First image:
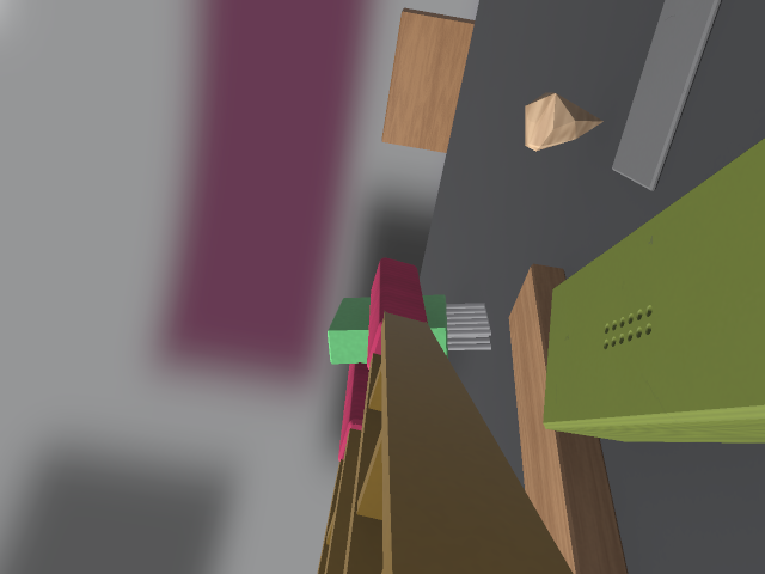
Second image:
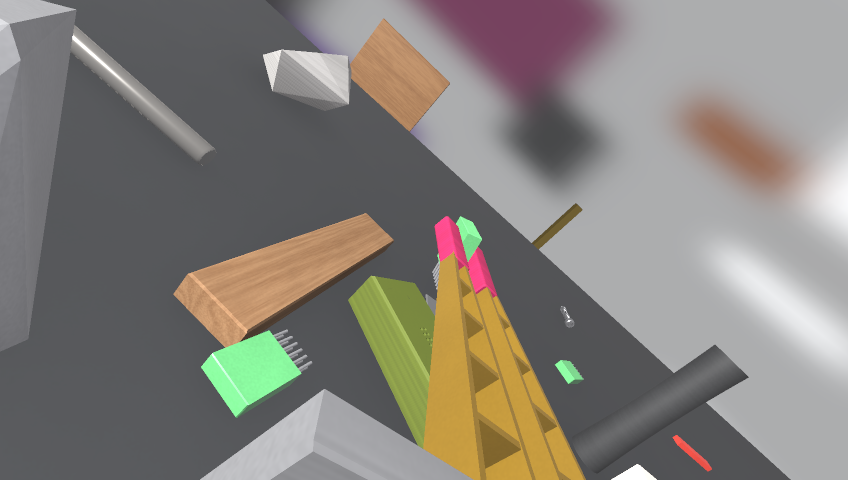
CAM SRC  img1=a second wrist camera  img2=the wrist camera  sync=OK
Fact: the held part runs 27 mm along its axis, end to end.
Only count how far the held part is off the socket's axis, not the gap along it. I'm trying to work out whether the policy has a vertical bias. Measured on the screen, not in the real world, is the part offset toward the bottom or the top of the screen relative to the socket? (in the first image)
Bottom
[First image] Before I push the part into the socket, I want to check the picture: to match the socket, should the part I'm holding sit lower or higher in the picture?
higher
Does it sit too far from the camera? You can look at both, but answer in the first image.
Yes.
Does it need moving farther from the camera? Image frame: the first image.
No.
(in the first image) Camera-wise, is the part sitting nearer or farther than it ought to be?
farther
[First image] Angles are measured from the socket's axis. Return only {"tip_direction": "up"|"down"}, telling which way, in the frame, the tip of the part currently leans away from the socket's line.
{"tip_direction": "up"}
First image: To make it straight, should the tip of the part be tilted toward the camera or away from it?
The tip should be tilted 8° away from the camera.
